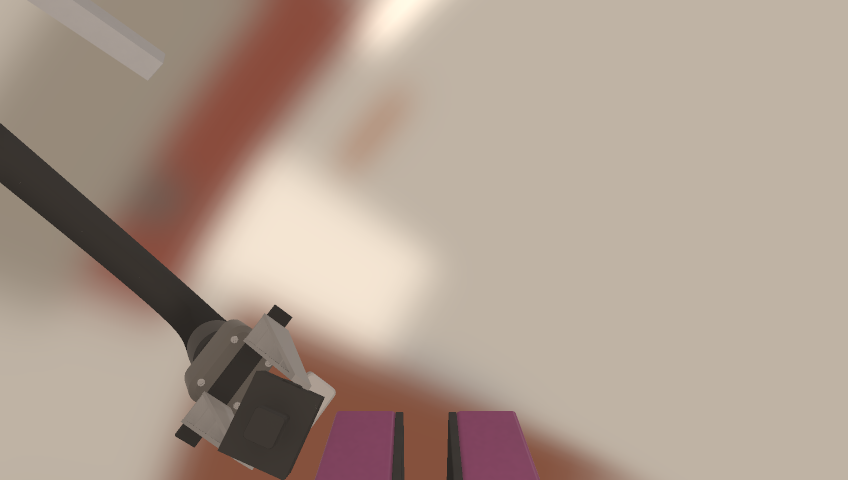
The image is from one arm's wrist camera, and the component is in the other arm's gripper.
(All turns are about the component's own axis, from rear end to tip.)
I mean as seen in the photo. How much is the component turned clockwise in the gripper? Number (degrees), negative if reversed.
-11

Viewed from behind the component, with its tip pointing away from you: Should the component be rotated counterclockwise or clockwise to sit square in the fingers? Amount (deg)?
Counterclockwise, 11°

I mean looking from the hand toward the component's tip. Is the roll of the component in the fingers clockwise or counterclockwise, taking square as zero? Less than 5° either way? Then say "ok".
Clockwise

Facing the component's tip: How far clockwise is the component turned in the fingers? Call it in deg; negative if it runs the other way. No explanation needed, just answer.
-11
